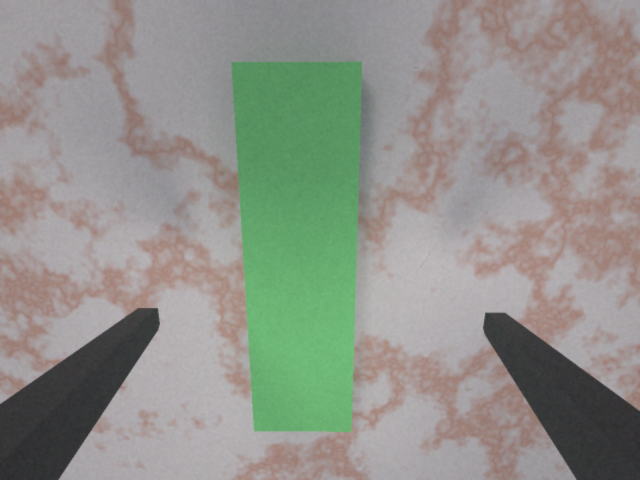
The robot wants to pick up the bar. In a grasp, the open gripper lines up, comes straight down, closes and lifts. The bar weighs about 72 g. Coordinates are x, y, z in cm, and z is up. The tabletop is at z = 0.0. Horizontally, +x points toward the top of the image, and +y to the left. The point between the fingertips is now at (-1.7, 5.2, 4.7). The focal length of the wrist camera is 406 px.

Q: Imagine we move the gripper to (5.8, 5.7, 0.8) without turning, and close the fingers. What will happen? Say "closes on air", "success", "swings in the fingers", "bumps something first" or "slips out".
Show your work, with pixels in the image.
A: Open fingertips: (162, 35) and (449, 38)
Their height above the table: 0.8 cm
Way in: clear.
Between the pads: nothing. They close 0.5 cm to the side of it.
Answer: closes on air
